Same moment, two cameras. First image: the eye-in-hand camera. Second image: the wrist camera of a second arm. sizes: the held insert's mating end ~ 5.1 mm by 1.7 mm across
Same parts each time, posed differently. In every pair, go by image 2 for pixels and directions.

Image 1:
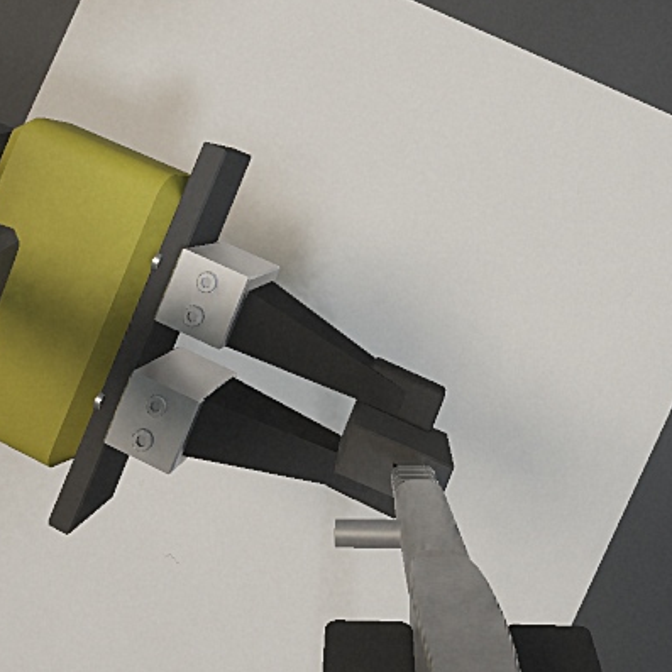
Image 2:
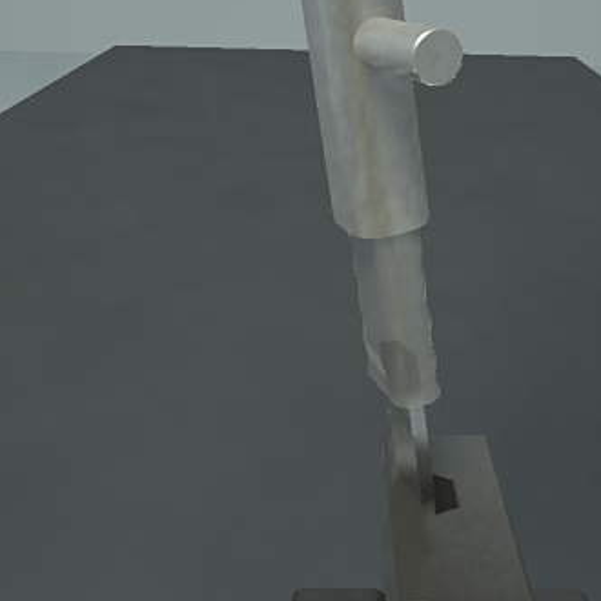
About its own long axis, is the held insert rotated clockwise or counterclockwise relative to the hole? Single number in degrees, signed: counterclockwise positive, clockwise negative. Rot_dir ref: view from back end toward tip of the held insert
22
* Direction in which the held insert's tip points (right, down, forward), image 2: [0.15, 0.97, 0.21]

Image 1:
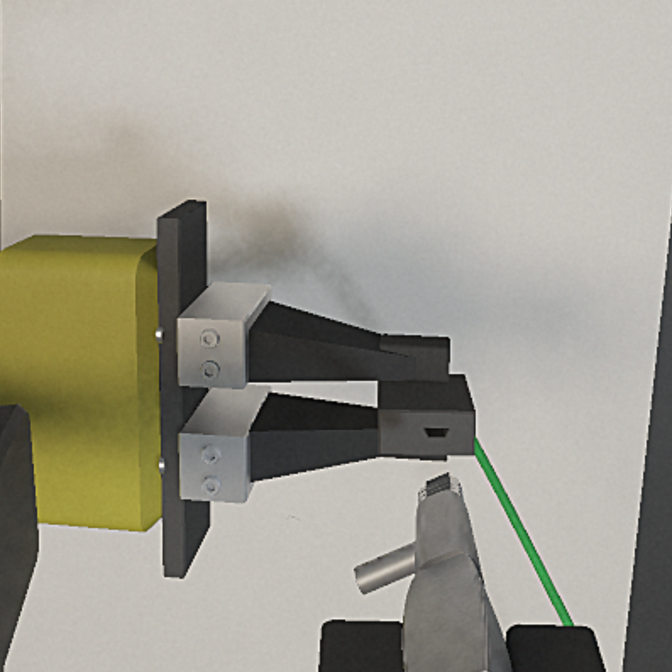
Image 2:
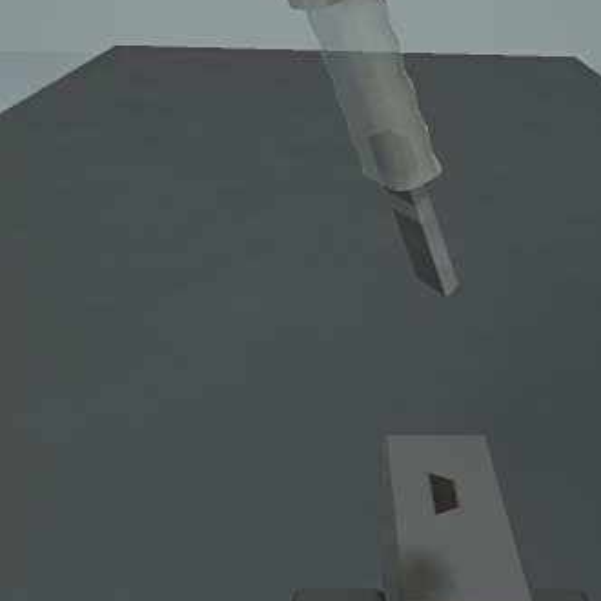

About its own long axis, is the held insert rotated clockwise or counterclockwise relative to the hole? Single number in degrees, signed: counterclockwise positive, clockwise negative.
24

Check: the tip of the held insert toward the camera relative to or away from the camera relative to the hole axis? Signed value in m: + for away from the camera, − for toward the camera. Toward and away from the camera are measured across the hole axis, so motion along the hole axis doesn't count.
-0.0015
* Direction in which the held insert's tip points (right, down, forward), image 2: [0.33, 0.91, 0.25]
